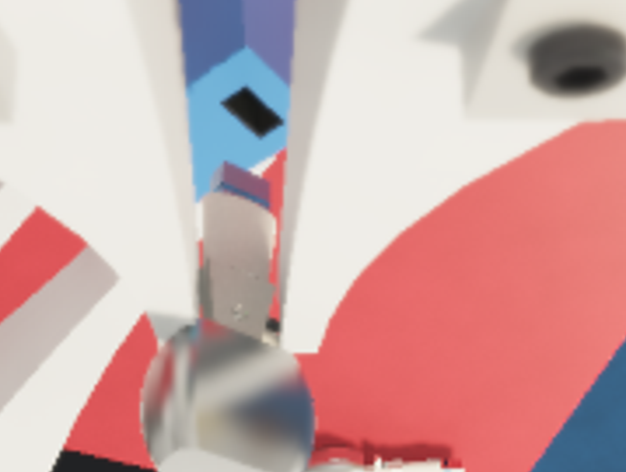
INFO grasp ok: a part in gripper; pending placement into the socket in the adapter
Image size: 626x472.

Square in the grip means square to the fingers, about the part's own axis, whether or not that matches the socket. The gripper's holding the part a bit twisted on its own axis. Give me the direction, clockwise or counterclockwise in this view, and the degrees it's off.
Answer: Clockwise, 32°

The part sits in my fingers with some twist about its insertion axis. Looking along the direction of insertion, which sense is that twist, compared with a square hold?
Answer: Clockwise

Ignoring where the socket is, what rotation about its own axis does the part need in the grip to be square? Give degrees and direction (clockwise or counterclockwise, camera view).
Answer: 32° counterclockwise

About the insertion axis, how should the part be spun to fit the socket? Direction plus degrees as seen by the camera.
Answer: CW 19°

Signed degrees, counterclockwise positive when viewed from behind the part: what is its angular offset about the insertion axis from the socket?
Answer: +19

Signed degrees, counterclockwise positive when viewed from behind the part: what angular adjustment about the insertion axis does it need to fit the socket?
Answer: -19

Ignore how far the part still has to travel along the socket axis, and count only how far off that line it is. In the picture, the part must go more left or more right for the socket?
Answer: More right

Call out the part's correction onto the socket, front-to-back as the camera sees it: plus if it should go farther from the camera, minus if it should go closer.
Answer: -1.6 mm

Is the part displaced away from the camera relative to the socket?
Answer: Yes

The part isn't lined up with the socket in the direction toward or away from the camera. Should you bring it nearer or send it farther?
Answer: Nearer

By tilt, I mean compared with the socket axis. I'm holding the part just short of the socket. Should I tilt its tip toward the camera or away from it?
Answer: Away from the camera.

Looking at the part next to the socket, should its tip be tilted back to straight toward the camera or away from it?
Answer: Its tip should be tilted back away from the camera.

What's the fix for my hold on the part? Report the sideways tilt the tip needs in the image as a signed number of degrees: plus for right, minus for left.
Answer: -5°
